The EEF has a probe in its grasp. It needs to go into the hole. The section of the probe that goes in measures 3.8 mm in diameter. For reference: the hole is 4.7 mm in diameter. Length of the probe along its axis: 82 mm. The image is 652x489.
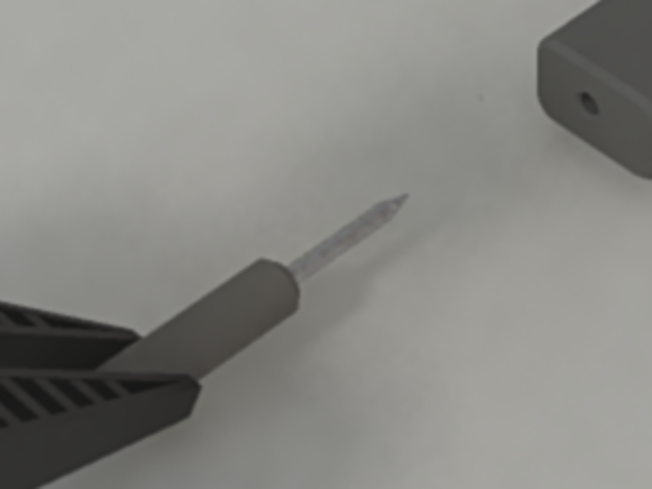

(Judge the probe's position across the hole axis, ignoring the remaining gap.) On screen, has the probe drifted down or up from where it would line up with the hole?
Up
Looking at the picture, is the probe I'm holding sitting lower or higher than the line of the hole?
higher
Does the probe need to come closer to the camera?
Yes.
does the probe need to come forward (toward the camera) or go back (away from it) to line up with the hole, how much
forward, 3.7 mm
